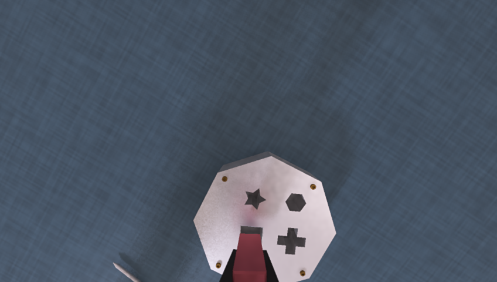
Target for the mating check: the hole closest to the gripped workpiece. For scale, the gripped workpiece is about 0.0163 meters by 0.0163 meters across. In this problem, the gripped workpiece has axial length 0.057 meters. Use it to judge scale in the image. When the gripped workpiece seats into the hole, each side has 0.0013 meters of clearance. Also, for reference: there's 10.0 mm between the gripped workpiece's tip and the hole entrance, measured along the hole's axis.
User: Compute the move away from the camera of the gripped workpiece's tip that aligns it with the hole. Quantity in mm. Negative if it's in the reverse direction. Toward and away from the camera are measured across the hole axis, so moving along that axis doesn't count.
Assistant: +1.0
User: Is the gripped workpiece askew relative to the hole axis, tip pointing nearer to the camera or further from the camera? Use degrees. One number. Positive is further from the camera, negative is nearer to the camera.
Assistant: +17
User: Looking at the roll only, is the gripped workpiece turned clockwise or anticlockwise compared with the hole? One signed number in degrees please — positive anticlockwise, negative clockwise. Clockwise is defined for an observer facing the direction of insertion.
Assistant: +4
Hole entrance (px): (251, 237)
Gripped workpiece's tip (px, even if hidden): (249, 244)
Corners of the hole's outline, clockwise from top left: (241, 226), (263, 228), (261, 248), (239, 246)
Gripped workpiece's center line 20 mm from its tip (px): (249, 255)
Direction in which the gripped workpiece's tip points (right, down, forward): [0.01, 0.21, 0.98]
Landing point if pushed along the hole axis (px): (249, 236)
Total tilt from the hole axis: 17°
